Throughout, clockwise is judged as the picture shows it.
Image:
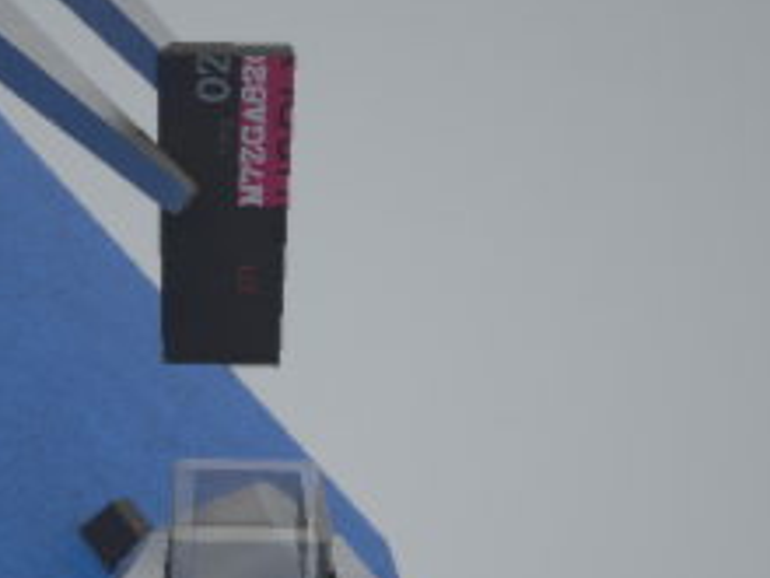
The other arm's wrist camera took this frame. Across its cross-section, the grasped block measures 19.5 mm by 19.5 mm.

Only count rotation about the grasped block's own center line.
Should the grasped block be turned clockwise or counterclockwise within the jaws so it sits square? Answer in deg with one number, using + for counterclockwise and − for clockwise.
-25.3
